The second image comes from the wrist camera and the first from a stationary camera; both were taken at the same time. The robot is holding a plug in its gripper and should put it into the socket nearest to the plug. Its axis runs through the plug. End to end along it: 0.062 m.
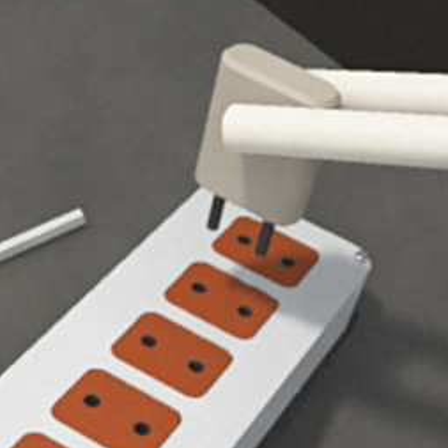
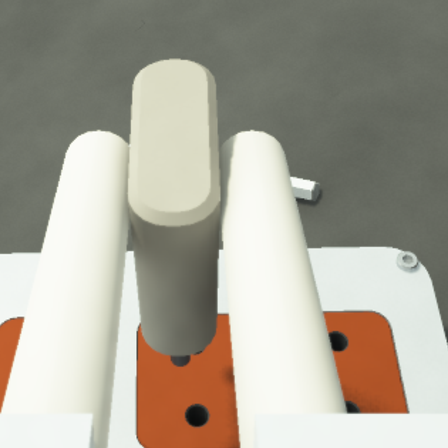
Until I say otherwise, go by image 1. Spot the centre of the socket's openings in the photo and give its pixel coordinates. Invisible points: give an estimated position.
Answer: [221, 299]
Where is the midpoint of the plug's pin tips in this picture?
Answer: [236, 240]
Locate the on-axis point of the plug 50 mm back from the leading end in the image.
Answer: [272, 109]
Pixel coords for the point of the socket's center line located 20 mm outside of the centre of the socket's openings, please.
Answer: [234, 255]
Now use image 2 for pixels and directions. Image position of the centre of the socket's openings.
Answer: [195, 378]
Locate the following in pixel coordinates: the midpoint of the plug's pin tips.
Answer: [180, 319]
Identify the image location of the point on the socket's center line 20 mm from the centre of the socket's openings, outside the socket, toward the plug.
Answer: [197, 338]
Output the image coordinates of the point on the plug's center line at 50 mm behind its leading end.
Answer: [175, 176]
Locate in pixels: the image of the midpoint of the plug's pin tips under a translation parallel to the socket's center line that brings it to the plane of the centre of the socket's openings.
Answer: [180, 380]
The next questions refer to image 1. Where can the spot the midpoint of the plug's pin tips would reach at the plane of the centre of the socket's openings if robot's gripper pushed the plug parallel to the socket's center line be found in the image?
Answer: [217, 305]
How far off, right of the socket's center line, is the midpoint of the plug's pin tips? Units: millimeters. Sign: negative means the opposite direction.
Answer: -0.9
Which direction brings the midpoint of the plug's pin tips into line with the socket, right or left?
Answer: right
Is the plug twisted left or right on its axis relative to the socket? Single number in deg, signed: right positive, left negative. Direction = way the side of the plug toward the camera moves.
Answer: -1
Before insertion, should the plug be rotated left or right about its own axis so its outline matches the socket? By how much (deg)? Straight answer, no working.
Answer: right, 1 deg
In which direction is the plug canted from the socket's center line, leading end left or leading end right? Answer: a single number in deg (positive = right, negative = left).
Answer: 0
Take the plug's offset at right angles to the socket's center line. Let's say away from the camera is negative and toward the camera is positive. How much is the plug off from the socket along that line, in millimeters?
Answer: +3.8 mm
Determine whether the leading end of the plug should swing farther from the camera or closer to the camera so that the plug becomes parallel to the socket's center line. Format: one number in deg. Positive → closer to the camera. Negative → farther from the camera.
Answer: 1
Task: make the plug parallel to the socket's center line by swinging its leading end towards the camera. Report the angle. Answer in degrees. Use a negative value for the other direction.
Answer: 1
